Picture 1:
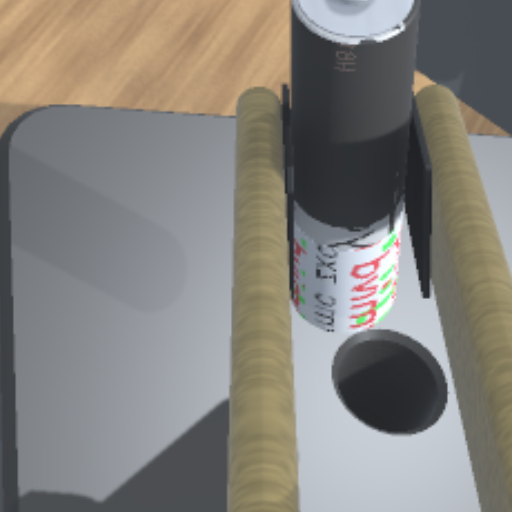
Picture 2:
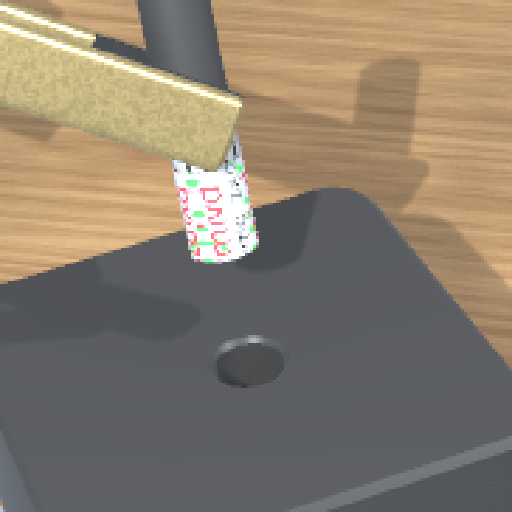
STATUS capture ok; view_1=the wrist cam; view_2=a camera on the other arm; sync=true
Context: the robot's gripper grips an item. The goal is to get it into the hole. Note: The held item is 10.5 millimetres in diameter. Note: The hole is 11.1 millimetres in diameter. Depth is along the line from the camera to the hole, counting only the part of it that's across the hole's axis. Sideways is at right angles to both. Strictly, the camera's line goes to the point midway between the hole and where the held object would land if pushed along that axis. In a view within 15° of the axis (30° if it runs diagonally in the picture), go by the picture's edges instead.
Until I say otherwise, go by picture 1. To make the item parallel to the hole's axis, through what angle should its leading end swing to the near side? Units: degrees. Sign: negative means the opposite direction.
8

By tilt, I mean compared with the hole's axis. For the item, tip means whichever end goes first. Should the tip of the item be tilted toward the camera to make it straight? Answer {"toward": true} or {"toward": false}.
{"toward": true}

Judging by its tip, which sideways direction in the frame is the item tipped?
Right

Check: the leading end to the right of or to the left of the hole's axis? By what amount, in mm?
8.6 mm left
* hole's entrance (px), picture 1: [390, 381]
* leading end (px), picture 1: [342, 289]
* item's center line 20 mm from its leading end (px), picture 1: [347, 168]
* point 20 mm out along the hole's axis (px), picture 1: [451, 273]
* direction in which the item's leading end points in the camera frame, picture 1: [0.01, 0.66, 0.75]
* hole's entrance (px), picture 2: [249, 361]
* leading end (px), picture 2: [225, 250]
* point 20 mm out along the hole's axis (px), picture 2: [235, 255]
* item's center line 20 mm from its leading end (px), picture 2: [199, 126]
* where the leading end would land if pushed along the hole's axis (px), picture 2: [235, 326]
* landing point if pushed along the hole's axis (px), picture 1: [302, 367]

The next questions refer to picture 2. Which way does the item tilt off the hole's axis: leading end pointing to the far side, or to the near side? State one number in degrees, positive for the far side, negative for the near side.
-14

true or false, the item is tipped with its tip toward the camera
true

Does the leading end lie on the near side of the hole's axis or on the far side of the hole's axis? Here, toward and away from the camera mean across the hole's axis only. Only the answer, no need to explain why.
far side

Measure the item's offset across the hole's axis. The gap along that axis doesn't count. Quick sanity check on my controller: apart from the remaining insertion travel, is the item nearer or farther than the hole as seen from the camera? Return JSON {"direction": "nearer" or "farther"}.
{"direction": "farther"}
